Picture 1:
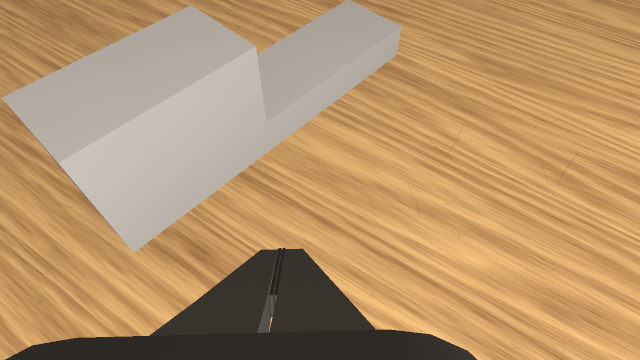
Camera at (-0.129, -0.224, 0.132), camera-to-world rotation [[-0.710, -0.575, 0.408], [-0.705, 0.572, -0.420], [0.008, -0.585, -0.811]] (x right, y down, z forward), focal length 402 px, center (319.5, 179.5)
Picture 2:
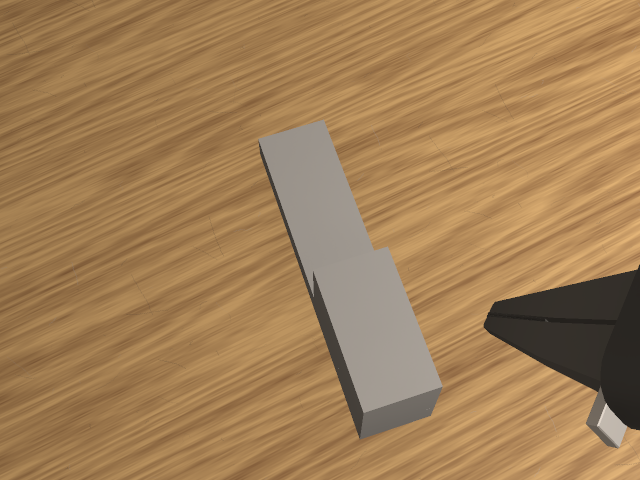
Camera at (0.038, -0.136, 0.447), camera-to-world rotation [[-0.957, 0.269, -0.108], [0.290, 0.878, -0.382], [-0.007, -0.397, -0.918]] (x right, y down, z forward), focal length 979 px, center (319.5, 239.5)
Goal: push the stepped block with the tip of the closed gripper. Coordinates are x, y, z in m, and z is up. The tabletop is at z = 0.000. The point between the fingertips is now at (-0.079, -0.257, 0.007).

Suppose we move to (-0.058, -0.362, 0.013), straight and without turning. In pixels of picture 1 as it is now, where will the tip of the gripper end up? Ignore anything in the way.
(421, 70)

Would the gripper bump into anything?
No

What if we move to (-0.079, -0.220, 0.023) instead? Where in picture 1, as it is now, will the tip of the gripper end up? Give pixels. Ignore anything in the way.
(174, 321)
